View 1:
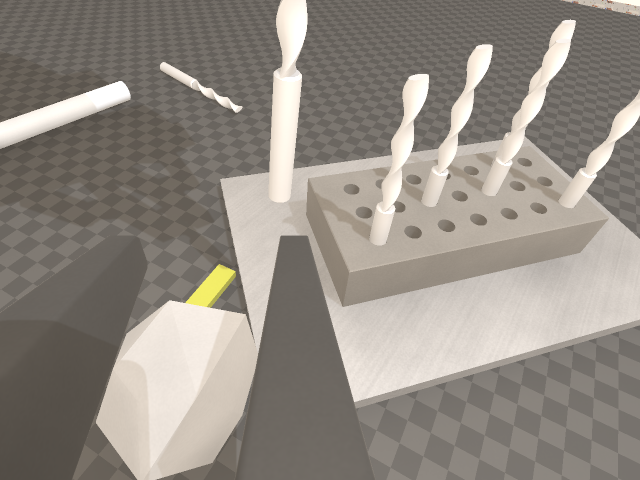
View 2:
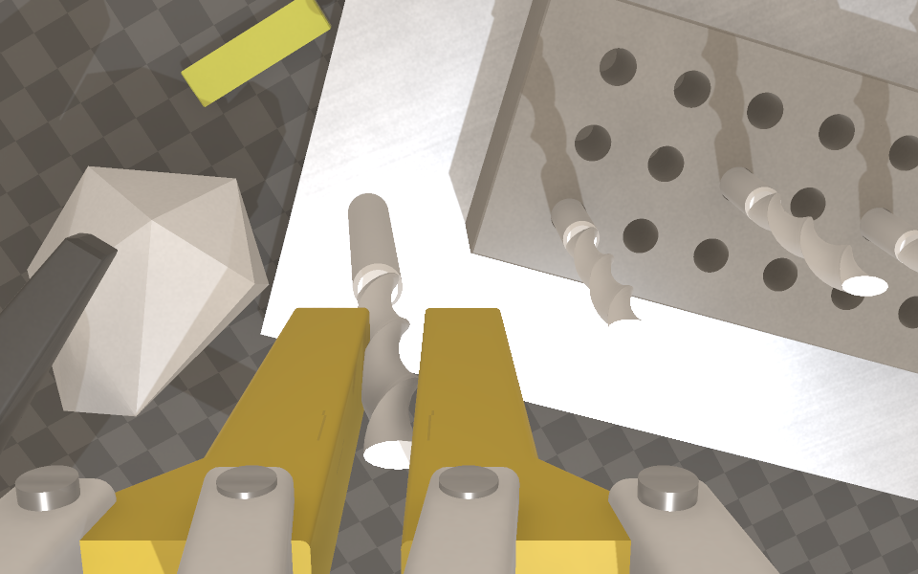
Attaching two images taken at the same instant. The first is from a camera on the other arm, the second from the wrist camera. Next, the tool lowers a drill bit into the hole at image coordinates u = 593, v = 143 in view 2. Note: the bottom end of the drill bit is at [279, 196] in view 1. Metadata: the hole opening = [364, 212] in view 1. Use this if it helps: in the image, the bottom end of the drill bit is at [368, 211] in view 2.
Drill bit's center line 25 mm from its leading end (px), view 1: [284, 126]
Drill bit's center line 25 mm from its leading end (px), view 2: [373, 256]
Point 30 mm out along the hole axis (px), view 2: [620, 175]
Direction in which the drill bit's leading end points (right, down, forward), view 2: [-0.11, -0.33, 0.94]
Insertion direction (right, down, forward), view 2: [-0.05, -0.31, 0.95]
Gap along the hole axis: 32.2 mm
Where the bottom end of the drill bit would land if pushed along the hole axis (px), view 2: [373, 171]
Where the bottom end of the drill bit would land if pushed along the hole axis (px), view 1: [280, 261]
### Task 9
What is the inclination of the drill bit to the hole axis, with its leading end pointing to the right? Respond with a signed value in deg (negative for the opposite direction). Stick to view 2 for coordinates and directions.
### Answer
-4
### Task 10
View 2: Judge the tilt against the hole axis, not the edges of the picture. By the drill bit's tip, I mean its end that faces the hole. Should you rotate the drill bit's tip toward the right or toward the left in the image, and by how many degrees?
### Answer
Toward the right, 4°
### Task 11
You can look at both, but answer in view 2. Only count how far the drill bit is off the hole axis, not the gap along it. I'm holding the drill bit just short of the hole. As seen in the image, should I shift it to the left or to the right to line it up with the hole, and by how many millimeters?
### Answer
To the right, 44.1 mm
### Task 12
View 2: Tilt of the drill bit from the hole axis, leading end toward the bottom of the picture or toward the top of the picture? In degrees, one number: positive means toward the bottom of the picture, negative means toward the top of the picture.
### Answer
-1
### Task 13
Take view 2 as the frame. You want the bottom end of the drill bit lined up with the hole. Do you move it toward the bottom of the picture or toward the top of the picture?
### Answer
Up
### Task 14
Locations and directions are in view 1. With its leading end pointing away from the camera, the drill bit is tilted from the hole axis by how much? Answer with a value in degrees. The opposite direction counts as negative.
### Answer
-1
